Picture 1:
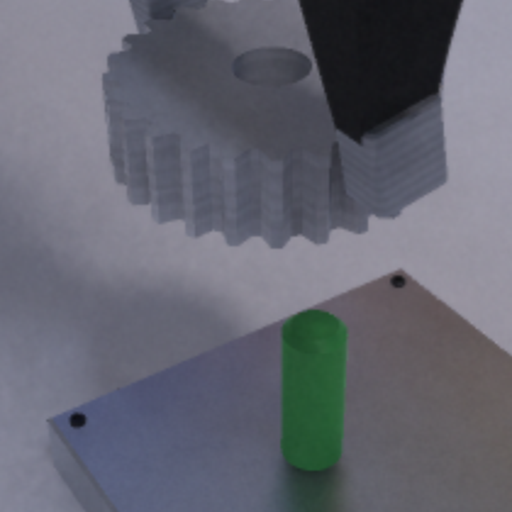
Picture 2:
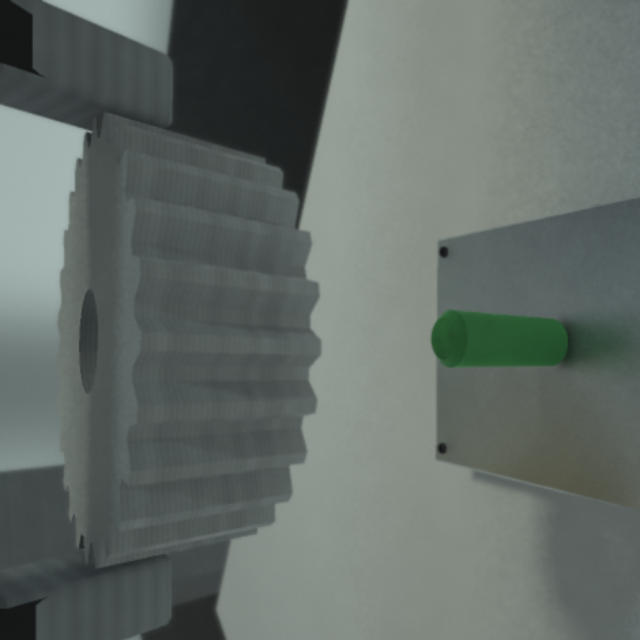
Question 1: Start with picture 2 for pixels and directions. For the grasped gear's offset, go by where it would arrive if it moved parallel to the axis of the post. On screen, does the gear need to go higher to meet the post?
Yes
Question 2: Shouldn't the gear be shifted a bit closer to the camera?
No
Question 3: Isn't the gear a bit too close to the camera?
Yes
